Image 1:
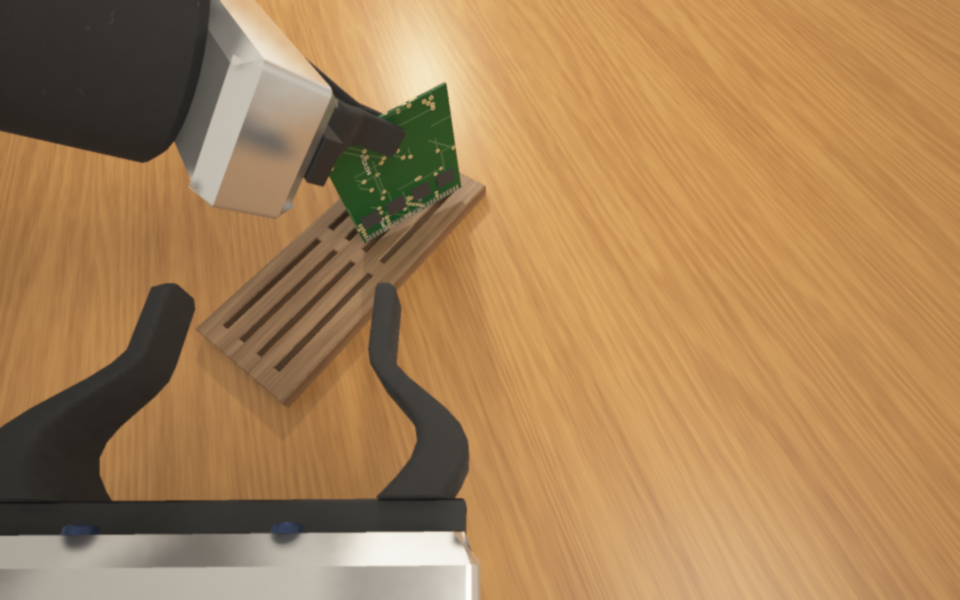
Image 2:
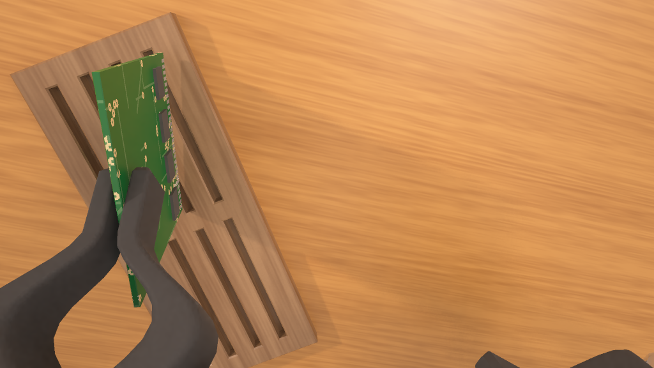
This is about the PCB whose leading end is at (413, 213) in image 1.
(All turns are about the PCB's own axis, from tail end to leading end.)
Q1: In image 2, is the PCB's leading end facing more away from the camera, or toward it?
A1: Away
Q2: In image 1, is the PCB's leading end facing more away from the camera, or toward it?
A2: Away
